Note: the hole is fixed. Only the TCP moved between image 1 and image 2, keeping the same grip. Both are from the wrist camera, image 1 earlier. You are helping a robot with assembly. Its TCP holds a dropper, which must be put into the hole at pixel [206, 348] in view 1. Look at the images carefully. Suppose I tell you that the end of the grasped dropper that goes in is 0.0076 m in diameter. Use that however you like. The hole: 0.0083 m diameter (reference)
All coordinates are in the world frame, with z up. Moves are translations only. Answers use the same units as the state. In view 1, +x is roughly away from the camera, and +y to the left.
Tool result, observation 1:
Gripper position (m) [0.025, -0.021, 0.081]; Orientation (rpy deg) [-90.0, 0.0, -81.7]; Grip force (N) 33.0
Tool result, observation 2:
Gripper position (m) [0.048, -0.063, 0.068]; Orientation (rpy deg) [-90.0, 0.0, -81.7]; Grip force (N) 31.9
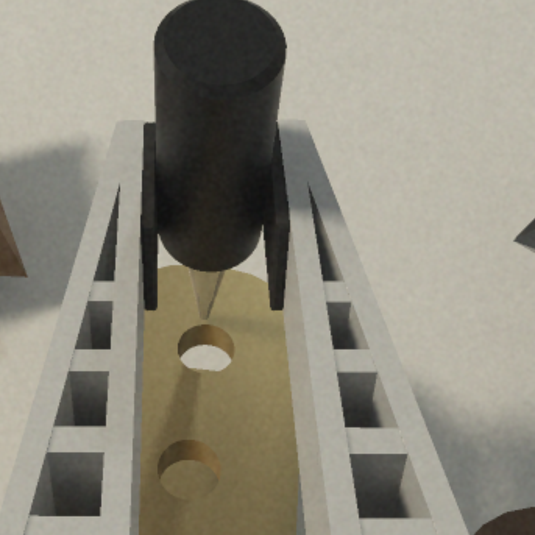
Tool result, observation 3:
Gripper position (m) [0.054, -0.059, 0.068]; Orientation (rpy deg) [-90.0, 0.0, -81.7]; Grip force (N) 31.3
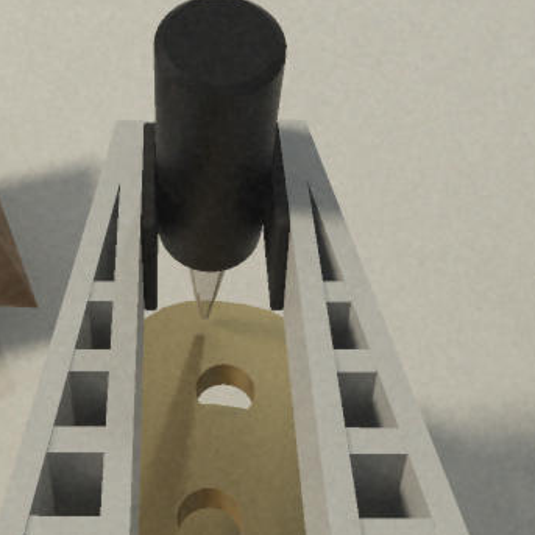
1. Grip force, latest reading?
31.3 N
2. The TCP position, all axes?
[0.054, -0.059, 0.068]
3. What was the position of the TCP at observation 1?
[0.025, -0.021, 0.081]
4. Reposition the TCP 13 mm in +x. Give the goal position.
[0.067, -0.059, 0.068]
